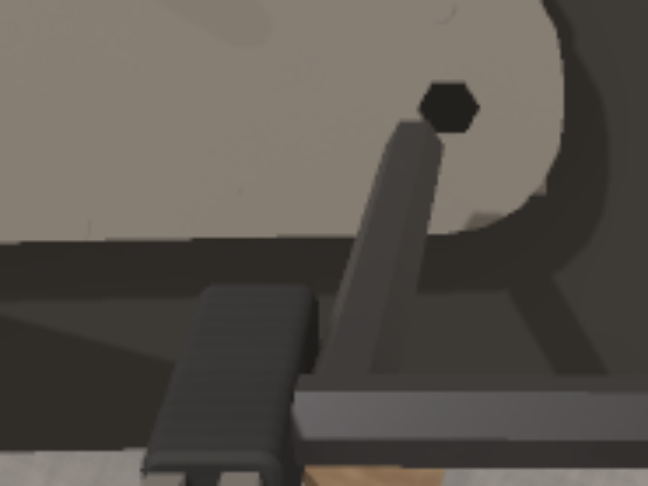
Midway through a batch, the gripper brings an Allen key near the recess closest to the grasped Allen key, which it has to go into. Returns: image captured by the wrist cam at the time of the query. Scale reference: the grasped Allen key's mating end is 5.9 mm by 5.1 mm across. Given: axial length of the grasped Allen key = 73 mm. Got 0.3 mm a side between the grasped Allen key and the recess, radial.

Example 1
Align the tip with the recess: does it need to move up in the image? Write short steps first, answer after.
Tip at [414, 145], recess at [448, 109]
Gap along the axis ≈ 9.5 mm
Pushed straight in, it lands at [419, 128]
Its miss has a component of 18.9 px down in the image
Scale that way ≈ 9.49 px/mm
Offset = 18.9 / 9.49 = 2.0 mm
So: yes
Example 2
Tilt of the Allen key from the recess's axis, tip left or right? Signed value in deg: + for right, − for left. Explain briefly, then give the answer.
Tip at [414, 145]
50 mm back along its center line: [371, 314]
If it were straight, that would be at [378, 273]
The difference has a component of 7.4 px left
At about 13.63 px/mm, that's 7.4 / 13.63 = 0.5 mm
Its tail end leans asin(0.5 / 50) = 1° that way, so its tip points right
So: 1
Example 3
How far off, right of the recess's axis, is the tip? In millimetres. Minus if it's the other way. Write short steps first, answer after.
Tip at [414, 145], recess at [448, 109]
Gap along the axis ≈ 9.5 mm
Pushed straight in, it lands at [419, 128]
Its miss has a component of 29.0 px left
Scale that way ≈ 9.65 px/mm
Offset = 29.0 / 9.65 = 3.0 mm
So: -3.0
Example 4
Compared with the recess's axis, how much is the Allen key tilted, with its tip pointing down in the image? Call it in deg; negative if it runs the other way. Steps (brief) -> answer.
Tip at [414, 145]
50 mm back along its center line: [371, 314]
If it were straight, that would be at [378, 273]
The difference has a component of 41.6 px down in the image
At about 13.22 px/mm, that's 41.6 / 13.22 = 3.1 mm
Its tail end leans asin(3.1 / 50) = 4° that way, so its tip points up in the image
So: -4
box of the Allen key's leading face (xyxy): [387, 120, 442, 170]
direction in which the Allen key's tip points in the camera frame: [0.01, -0.21, 0.98]
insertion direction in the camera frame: [0.00, -0.15, 0.99]
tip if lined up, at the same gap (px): [445, 125]
